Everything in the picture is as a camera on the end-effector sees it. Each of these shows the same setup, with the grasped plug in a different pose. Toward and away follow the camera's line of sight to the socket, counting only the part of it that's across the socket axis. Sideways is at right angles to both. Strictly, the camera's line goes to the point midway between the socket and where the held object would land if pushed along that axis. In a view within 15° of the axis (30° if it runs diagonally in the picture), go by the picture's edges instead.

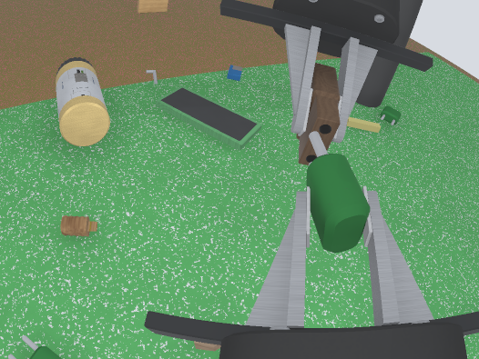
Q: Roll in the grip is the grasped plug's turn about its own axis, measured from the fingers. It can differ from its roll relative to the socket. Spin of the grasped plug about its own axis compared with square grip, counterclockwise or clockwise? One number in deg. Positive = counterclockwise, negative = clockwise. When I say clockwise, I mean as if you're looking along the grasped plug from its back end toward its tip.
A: 0
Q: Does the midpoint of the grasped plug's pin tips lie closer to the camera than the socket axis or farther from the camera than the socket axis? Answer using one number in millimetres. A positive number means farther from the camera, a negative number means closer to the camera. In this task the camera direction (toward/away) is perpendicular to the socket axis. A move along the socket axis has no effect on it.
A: 0.6
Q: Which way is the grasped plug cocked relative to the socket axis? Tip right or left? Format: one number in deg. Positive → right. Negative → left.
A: -16
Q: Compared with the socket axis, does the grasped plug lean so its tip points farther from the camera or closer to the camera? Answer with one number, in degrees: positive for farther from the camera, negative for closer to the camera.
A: -3
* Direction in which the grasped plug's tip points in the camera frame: [-0.23, -0.64, 0.73]

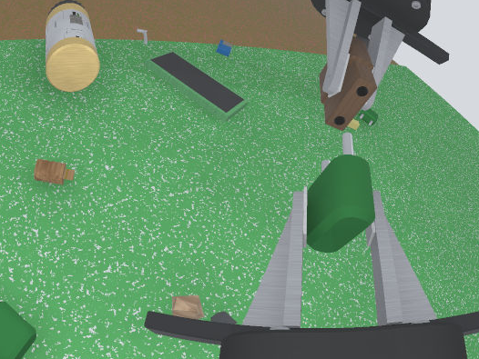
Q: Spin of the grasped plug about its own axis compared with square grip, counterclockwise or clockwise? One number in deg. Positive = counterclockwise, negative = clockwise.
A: -26
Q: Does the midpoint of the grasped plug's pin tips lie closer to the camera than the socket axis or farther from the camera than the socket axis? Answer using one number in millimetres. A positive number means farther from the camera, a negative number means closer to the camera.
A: 11.3
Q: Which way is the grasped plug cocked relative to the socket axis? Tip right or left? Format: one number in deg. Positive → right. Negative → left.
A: 2
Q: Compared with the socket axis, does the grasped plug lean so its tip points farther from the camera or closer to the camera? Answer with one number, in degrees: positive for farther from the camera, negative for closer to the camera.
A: 0
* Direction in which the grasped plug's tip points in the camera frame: [0.09, -0.64, 0.76]

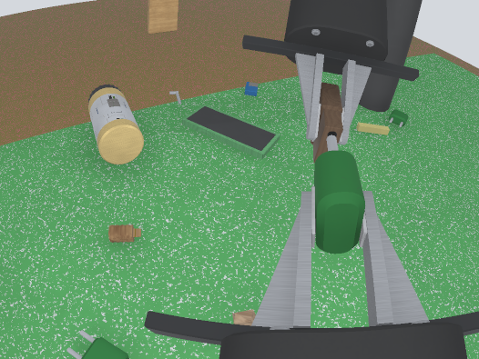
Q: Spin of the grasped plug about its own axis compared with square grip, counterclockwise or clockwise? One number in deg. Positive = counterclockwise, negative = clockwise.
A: 0
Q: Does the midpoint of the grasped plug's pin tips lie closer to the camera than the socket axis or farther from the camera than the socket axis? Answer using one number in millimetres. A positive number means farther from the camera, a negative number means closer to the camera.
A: -22.8
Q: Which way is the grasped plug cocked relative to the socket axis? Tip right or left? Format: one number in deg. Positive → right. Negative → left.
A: -2
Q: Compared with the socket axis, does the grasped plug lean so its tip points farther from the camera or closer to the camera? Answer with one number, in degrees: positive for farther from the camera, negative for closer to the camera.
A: 7
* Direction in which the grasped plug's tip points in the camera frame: [0.03, -0.50, 0.86]

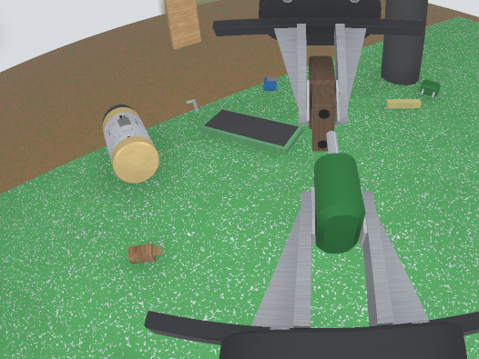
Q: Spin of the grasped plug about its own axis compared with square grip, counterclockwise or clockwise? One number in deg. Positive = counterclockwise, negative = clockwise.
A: 0
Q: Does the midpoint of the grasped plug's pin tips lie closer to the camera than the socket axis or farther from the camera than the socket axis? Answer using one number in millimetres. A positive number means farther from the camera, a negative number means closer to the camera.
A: 1.2
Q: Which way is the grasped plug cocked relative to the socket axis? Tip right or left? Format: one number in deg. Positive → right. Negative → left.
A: -2
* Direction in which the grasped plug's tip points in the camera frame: [0.02, -0.63, 0.77]

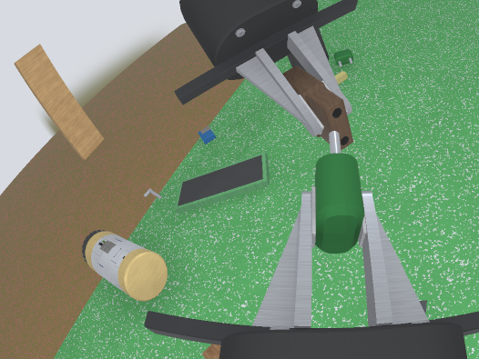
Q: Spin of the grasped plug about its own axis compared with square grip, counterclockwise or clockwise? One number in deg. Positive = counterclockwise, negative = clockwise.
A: 0
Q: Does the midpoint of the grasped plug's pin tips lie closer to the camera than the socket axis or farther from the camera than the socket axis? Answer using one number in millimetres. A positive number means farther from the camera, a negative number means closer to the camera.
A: -7.9
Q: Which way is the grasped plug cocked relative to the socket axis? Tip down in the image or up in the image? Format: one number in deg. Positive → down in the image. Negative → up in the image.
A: -28
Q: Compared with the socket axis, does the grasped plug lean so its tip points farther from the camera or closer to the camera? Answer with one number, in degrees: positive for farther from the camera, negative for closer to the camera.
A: 16
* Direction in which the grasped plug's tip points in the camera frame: [0.05, -0.63, 0.77]

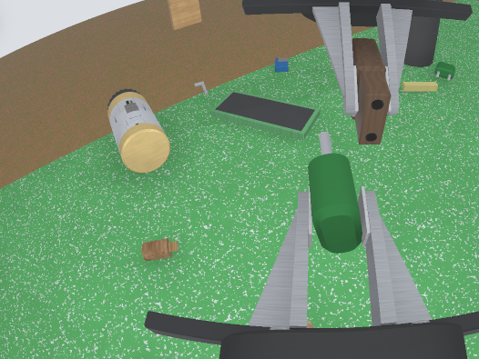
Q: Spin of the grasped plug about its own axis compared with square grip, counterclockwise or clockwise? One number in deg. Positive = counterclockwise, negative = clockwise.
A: 12
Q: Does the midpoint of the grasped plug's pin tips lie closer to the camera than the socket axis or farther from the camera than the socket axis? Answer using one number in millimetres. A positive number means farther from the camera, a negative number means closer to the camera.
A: 10.1
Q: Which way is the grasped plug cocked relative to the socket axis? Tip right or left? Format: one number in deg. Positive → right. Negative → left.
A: -4
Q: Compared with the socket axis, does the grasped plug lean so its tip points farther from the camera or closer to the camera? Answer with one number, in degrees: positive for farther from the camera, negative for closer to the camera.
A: 3
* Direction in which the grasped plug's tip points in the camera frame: [-0.01, -0.63, 0.78]
